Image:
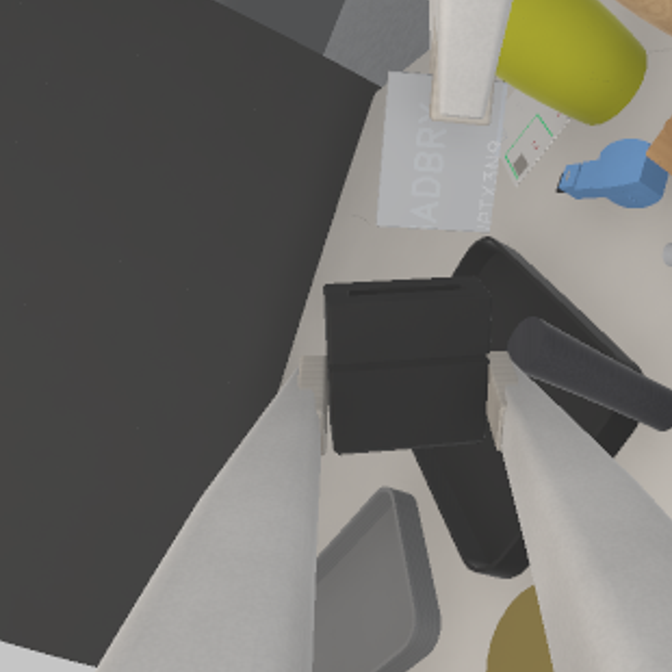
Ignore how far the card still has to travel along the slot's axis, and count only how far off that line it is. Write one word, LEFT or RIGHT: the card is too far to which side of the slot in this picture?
RIGHT
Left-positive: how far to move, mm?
5.7 mm
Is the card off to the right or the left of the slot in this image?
The right
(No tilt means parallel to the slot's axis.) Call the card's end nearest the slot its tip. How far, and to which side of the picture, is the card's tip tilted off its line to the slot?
6° to the left
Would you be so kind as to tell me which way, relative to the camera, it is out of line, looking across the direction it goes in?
Toward the camera
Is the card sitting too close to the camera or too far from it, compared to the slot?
Too close
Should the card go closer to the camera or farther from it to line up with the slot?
Farther
